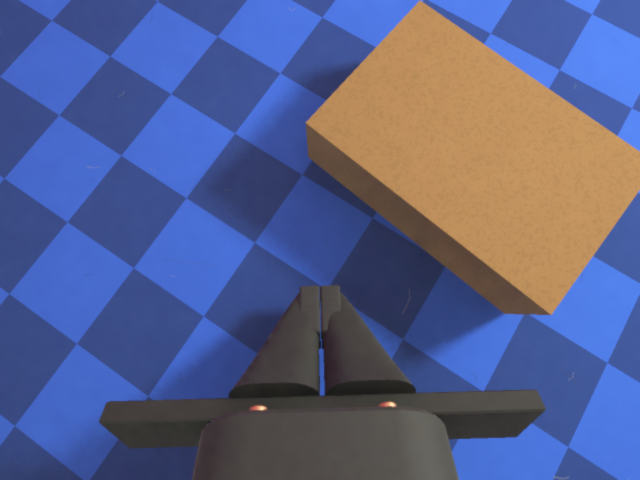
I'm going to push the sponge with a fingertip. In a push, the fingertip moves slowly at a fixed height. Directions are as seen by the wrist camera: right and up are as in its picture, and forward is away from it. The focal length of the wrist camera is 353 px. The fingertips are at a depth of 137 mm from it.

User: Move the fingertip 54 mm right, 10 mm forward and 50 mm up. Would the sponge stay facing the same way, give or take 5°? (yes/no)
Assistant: yes
